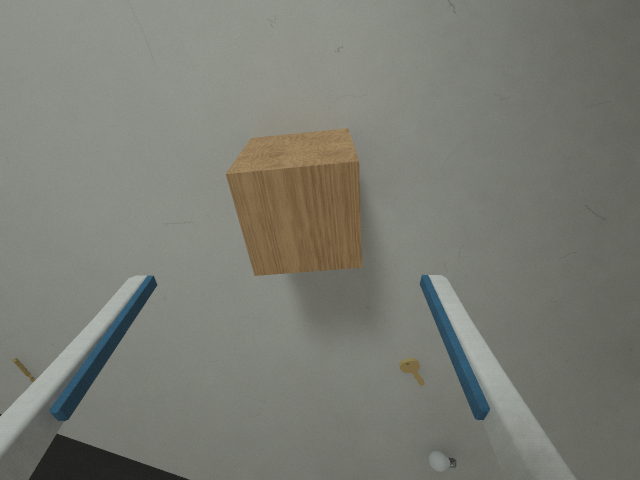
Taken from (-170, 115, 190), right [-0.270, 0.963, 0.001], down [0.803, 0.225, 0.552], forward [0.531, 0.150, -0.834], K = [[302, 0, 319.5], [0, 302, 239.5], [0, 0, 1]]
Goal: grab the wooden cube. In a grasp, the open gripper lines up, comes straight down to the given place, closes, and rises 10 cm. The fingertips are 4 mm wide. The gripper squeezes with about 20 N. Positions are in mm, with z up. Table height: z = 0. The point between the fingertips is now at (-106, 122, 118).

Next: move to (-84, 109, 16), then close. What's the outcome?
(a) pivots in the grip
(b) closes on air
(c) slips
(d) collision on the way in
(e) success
d

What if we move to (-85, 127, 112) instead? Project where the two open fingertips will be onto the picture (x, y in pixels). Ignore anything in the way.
(177, 314) and (401, 313)

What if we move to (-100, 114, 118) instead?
(128, 289) and (386, 288)

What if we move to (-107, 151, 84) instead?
(264, 239) and (461, 239)

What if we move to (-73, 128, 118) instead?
(174, 347) and (395, 347)

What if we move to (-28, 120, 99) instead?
(172, 367) and (336, 367)

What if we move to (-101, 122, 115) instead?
(160, 286) and (410, 286)

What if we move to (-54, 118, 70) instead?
(189, 290) and (343, 290)
